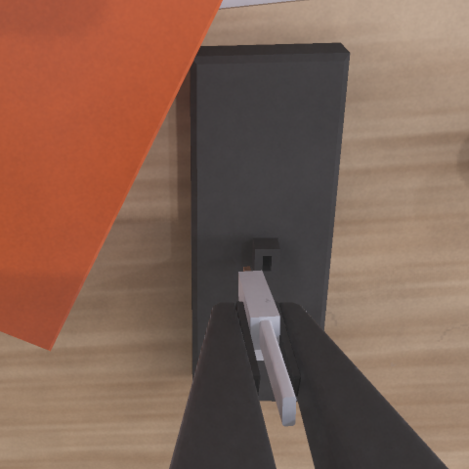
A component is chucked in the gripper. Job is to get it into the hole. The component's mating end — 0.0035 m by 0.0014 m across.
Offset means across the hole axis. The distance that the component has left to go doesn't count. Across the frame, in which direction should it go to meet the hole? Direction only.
right

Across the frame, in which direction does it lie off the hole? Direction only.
left

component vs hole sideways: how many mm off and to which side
4.8 mm, left

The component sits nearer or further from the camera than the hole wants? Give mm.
Further, 1.4 mm.

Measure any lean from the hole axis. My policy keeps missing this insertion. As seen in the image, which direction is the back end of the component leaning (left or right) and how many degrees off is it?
Right, 4.5 degrees

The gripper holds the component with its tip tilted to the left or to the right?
The tip is tilted to the left.
